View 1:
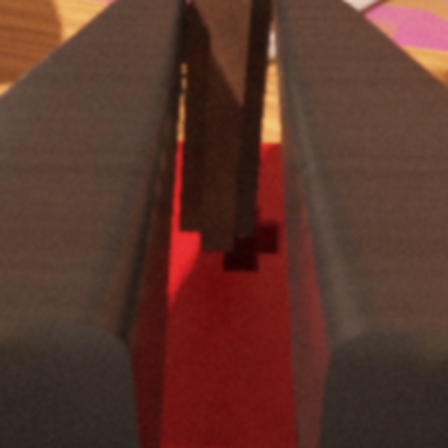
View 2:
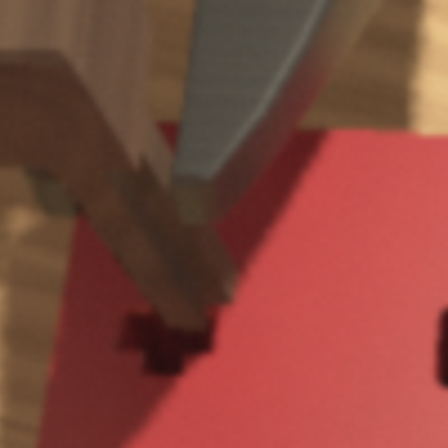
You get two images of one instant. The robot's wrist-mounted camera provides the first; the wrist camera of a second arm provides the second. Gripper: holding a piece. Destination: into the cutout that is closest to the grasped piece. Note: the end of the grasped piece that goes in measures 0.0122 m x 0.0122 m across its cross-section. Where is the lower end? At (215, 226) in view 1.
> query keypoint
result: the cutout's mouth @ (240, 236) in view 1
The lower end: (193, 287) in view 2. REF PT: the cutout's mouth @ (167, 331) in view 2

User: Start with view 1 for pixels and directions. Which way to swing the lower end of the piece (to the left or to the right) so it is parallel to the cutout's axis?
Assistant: right

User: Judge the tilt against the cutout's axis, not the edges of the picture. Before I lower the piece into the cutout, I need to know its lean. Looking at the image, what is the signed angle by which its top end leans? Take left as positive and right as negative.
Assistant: -3.2°
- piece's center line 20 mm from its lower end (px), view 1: (222, 122)
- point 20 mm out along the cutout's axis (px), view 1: (241, 150)
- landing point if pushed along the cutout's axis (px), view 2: (199, 308)
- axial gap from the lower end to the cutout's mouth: 6.6 mm
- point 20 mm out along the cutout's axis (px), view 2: (145, 265)

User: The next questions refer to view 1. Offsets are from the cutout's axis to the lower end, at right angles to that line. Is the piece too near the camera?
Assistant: Yes

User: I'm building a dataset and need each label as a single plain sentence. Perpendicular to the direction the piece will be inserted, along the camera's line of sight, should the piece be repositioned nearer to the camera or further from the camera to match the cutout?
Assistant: It should be repositioned further from the camera.

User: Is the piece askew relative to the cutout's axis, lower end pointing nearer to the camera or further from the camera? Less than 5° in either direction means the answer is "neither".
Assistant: nearer
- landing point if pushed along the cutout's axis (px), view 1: (215, 254)
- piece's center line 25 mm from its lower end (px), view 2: (153, 226)

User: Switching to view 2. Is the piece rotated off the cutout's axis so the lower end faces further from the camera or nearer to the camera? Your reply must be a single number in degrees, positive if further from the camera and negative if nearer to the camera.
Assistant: 7.2

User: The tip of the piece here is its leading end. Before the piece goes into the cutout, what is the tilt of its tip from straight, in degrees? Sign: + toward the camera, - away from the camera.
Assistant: -7.2°
